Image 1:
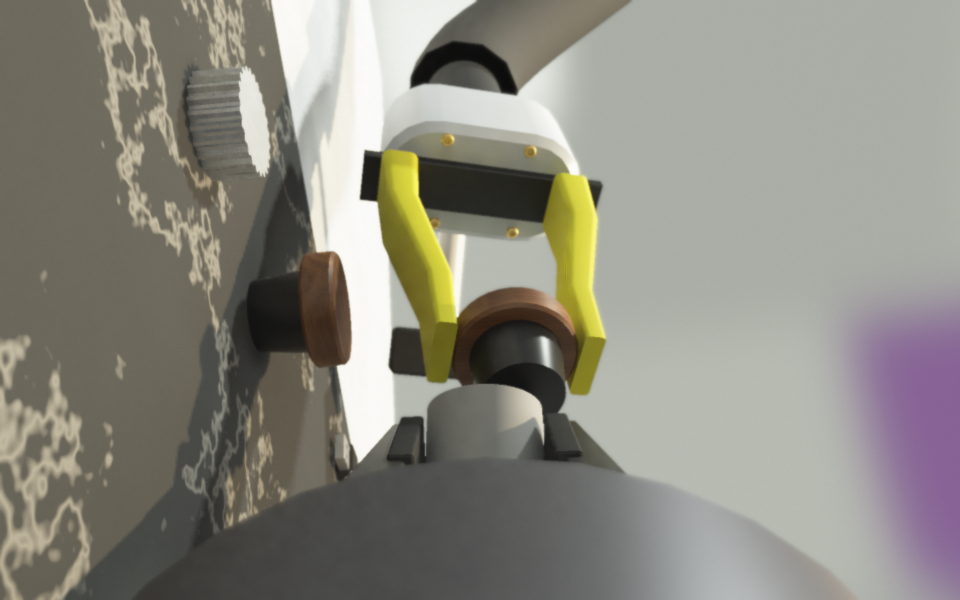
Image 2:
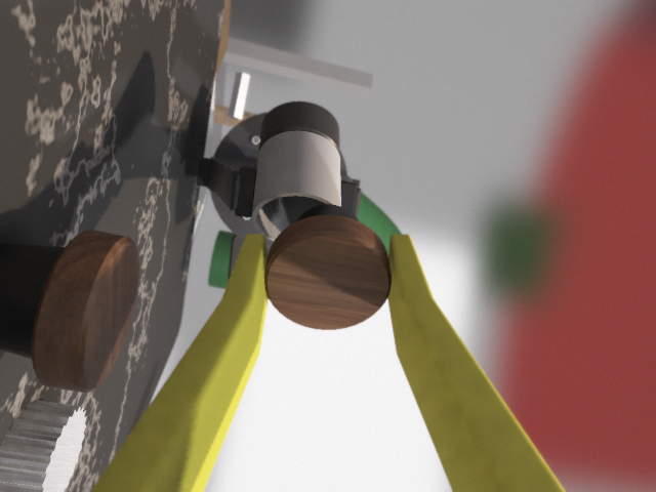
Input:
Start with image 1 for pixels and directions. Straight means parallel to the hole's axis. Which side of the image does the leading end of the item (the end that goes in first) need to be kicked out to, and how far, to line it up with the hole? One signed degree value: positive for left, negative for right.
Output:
5°

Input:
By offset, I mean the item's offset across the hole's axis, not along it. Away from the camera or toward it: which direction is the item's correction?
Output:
Toward the camera.

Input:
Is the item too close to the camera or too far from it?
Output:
Too far

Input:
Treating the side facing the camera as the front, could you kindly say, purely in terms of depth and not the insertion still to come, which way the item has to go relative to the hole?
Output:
Toward the front

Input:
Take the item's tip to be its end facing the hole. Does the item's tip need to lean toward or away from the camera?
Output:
It needs to lean away from the camera.

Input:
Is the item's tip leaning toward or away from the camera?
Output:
It's leaning toward the camera.

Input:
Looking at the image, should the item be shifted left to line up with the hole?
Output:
Yes
